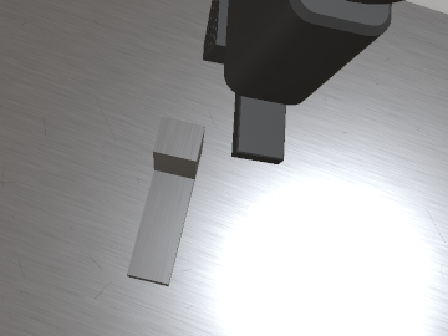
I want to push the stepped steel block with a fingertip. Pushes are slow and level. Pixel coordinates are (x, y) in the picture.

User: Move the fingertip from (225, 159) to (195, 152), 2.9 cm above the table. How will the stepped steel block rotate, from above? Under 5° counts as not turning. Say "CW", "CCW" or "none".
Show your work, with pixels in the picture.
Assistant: In the picture, it goes mostly left.
The center of mass is at (172, 180). Projected to the push's height, it's at (172, 174).
The push's line passes above the center of mass.
Pushing left, above the center of mass, turns it counterclockwise.
Answer: CCW
